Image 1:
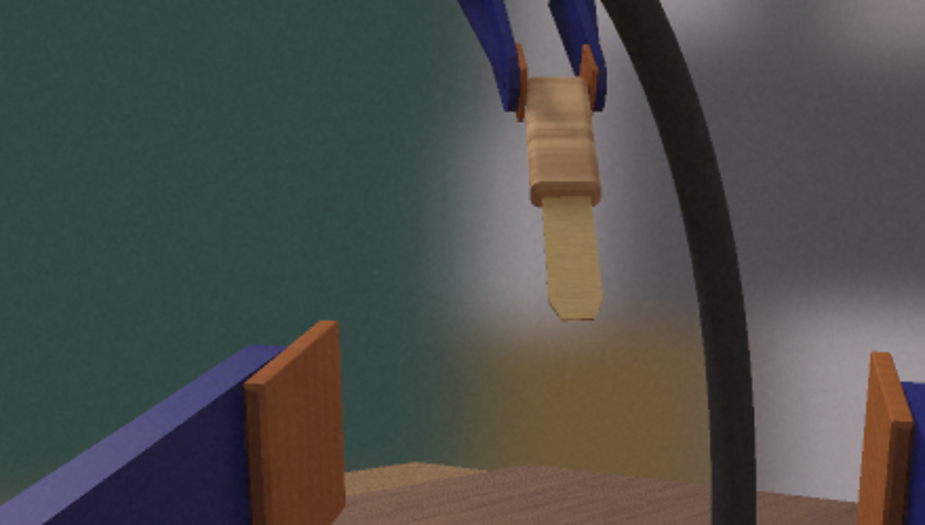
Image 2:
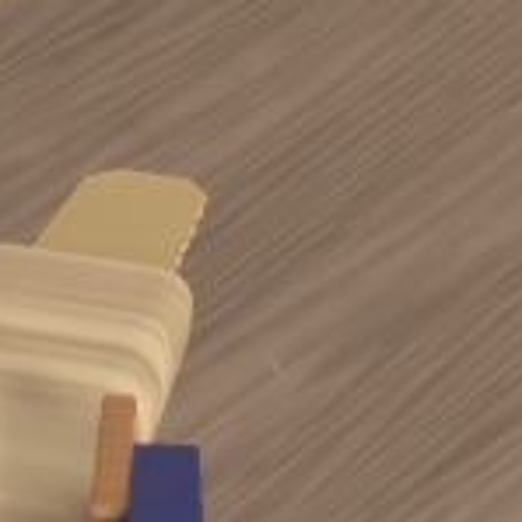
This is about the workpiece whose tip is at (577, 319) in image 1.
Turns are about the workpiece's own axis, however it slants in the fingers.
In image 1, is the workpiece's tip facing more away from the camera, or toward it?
toward

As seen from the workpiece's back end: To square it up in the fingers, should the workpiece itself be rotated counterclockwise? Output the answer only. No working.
yes
